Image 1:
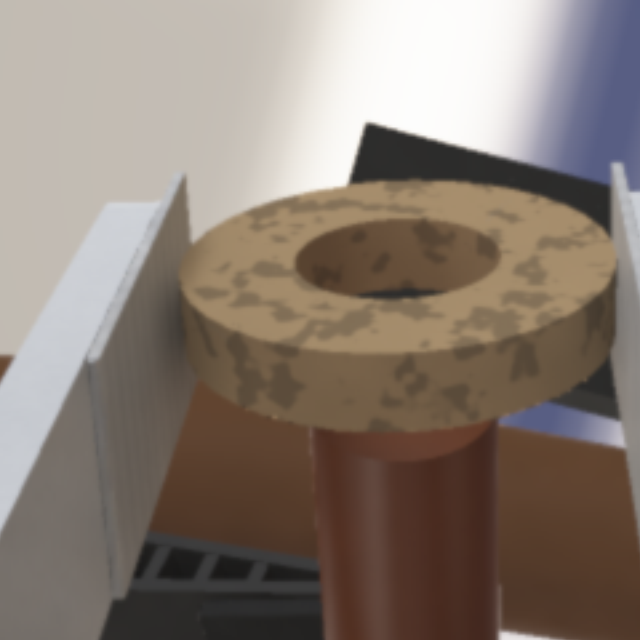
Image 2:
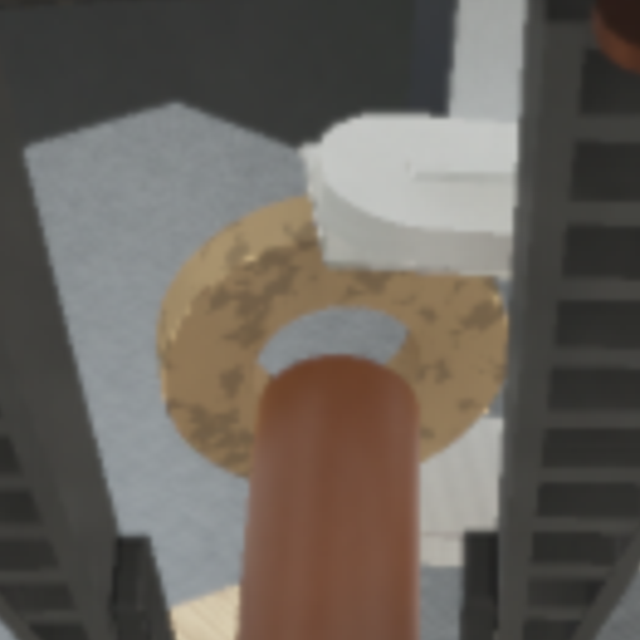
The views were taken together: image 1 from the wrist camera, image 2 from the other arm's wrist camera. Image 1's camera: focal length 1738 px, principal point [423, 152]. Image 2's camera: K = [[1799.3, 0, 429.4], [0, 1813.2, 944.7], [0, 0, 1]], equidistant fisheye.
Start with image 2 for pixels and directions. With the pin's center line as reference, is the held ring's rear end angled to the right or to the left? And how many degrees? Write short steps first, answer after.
Leading end at [337, 370]
10 mm back along its center line: [324, 303]
If it were straight, that would be at [341, 306]
The difference has a component of 17.4 px to the left
At about 9.96 px/mm, that's 17.4 / 9.96 = 1.7 mm
Its rear end leans asin(1.7 / 10) = 10° that way, so its leading end points to the right
Final answer: left, 10°
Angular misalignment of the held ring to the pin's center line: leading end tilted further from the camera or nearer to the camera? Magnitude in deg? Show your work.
Leading end at [337, 370]
10 mm back along its center line: [324, 303]
If it were straight, that would be at [341, 306]
The difference has a component of 2.9 px nearer to the camera
At about 7.69 px/mm, that's 2.9 / 7.69 = 0.4 mm
Its rear end leans asin(0.4 / 10) = 2° that way, so its leading end points further from the camera
Final answer: further, 2°
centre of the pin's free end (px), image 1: [403, 399]
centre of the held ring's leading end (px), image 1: [400, 330]
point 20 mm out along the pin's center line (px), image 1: [395, 189]
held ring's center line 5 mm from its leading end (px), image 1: [398, 272]
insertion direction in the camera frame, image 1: [0.02, 0.87, 0.50]
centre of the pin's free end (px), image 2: [338, 417]
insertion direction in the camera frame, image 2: [0.00, 0.86, -0.52]
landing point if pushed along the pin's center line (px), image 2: [335, 416]
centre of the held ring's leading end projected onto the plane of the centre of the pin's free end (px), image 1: [403, 397]
